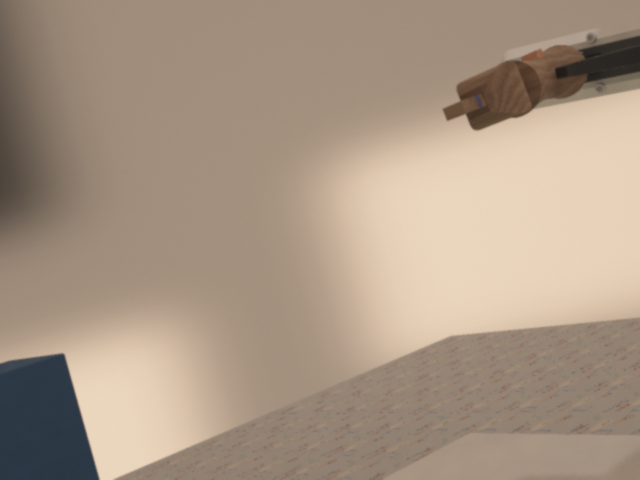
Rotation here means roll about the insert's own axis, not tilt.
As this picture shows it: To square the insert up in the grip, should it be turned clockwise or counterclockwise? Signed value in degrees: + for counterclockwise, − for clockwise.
-9
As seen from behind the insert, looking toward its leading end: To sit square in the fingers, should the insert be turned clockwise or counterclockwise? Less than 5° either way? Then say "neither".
counterclockwise
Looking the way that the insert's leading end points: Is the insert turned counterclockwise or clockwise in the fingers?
clockwise
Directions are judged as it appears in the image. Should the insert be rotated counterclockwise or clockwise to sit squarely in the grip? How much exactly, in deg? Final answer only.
9° clockwise
